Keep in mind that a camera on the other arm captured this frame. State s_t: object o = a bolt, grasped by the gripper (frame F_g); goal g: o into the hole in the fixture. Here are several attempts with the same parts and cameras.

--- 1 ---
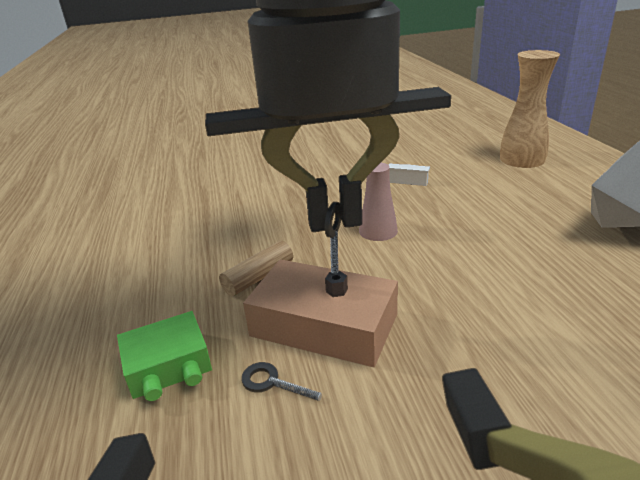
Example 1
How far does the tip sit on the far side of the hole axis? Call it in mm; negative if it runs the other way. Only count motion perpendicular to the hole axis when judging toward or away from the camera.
4

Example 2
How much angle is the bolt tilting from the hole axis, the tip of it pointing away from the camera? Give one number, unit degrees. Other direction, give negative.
4.1

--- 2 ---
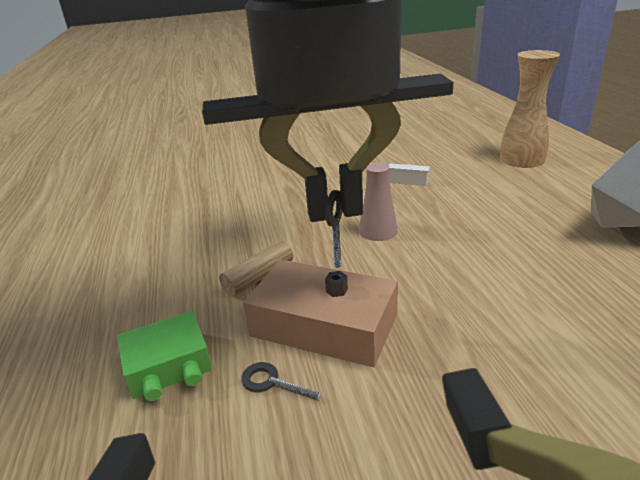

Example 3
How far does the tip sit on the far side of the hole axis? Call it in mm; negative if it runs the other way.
0

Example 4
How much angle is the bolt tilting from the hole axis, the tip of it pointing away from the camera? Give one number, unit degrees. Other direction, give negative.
-3.4

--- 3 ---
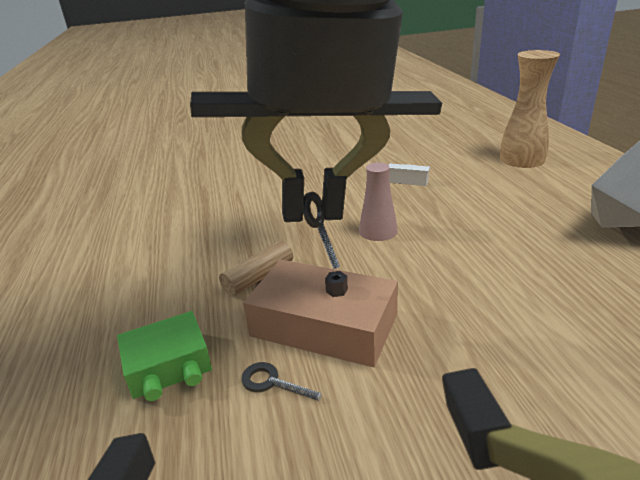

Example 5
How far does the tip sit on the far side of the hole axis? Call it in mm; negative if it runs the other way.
-1

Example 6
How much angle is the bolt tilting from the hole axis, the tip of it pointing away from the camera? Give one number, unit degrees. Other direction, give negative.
-11.0

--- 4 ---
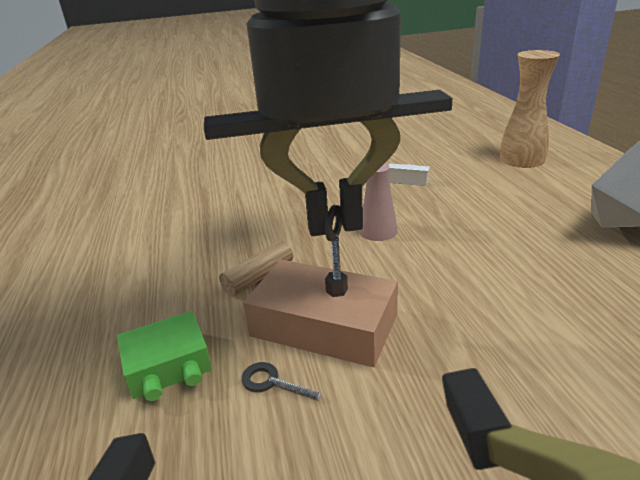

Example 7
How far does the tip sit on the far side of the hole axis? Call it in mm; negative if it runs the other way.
-1

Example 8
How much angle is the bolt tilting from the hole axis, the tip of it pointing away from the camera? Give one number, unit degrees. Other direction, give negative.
0.0
